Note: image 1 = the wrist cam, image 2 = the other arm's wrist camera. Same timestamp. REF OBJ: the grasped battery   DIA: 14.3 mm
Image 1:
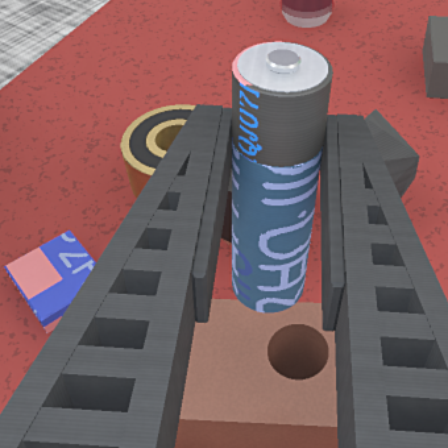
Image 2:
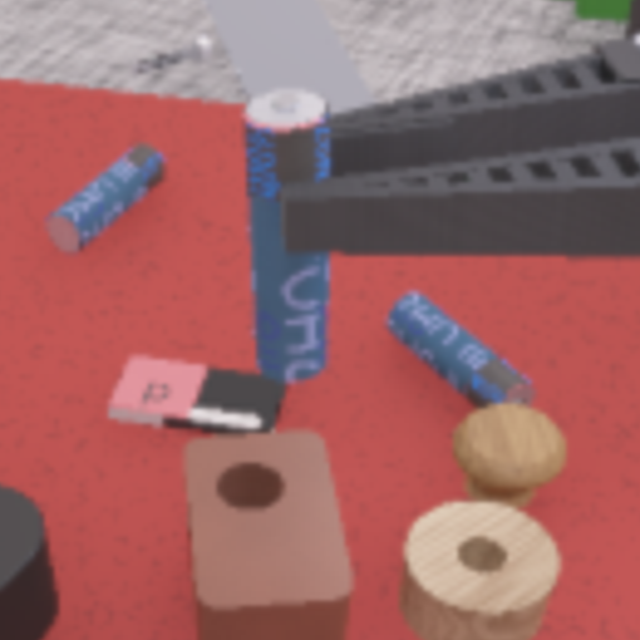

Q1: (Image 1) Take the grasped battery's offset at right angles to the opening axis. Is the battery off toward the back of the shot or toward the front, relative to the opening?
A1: Toward the front
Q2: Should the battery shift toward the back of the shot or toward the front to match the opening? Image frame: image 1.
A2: Toward the back
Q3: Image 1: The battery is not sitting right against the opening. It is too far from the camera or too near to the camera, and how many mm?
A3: Too near to the camera, by 7 mm.
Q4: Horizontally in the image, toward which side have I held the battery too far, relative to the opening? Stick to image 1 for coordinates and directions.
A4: The left.
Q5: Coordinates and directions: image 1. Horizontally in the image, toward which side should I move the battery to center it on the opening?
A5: The right.
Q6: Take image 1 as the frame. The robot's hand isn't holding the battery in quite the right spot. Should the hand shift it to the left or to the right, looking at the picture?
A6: It should shift it to the right.
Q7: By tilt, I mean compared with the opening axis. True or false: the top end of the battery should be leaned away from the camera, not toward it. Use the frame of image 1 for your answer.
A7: False
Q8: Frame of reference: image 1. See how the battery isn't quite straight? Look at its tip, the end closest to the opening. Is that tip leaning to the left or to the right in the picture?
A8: Left
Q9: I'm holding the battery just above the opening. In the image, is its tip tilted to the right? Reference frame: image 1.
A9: No
